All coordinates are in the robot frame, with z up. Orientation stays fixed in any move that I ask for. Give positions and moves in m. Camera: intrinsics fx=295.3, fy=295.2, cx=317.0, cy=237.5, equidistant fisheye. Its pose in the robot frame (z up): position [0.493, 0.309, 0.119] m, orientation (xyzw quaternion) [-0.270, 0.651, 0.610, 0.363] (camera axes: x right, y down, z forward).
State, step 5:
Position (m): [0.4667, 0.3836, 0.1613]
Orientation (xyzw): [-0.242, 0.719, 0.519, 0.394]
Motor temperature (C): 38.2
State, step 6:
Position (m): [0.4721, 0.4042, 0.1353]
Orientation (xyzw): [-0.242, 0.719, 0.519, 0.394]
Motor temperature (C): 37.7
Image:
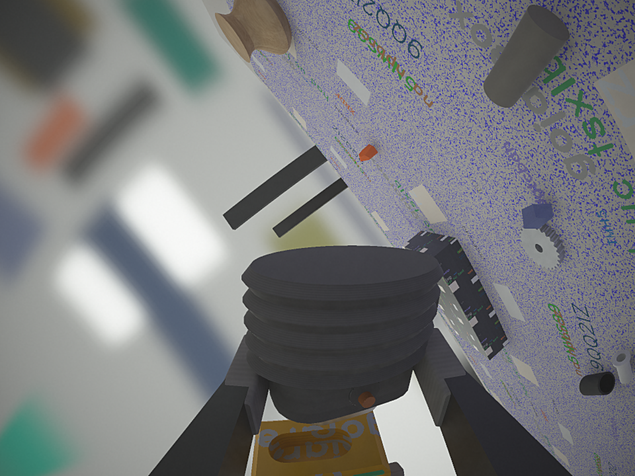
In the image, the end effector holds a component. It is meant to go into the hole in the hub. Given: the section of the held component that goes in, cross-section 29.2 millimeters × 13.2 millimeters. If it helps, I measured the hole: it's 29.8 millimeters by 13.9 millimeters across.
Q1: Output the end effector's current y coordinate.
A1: 0.4042

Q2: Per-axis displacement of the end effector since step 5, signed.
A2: [0.0054, 0.0206, -0.0260]
